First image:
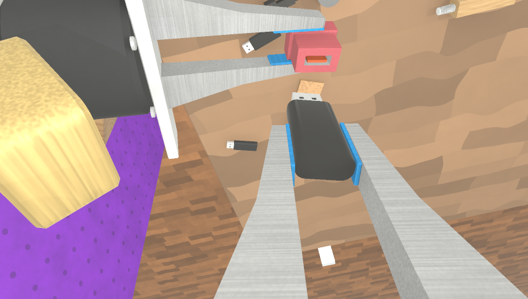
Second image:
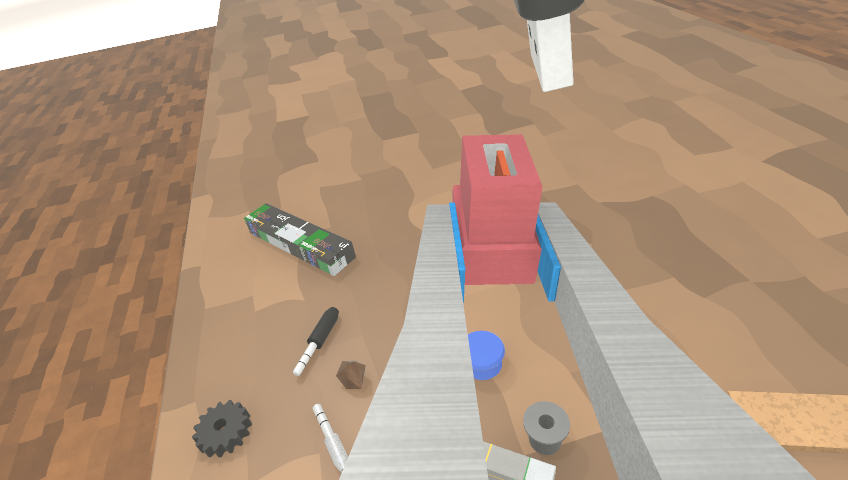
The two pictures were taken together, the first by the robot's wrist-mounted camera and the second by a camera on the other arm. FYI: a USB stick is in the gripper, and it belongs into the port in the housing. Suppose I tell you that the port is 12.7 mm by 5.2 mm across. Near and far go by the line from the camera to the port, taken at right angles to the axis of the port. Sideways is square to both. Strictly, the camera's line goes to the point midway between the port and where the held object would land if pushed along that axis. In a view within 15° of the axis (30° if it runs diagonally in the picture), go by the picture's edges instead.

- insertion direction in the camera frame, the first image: [-0.11, -0.75, 0.66]
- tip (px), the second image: (551, 69)

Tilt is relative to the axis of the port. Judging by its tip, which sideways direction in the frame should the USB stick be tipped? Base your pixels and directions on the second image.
Left

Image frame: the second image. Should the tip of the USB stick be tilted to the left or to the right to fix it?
The tip should be tilted to the left.

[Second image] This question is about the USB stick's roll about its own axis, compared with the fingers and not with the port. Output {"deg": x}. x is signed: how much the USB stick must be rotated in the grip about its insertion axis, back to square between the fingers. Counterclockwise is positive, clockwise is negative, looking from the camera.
{"deg": 6}
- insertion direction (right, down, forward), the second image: [0.01, 0.78, 0.63]
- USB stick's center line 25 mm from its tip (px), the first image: (313, 125)

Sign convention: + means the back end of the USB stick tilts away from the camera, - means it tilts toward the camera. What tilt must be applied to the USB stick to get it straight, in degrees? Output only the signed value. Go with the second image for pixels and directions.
+11

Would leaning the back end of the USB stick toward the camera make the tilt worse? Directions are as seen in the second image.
Yes
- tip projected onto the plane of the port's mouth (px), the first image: (296, 69)
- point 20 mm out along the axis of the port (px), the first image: (328, 86)
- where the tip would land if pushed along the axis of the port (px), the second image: (532, 185)
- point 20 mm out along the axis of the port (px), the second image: (509, 57)
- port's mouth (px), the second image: (499, 158)
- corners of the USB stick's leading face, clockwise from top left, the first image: (292, 91), (319, 93), (318, 103), (291, 101)
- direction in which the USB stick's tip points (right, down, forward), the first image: [0.00, -0.55, 0.84]
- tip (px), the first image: (305, 97)
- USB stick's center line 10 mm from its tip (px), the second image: (545, 6)
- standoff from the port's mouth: 21 mm
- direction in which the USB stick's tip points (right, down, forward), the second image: [0.26, 0.66, 0.70]

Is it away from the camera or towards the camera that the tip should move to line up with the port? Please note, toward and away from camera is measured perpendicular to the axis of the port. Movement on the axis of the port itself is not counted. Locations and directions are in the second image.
away

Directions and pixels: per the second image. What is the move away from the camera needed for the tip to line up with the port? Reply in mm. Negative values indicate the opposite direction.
8
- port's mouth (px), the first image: (317, 60)
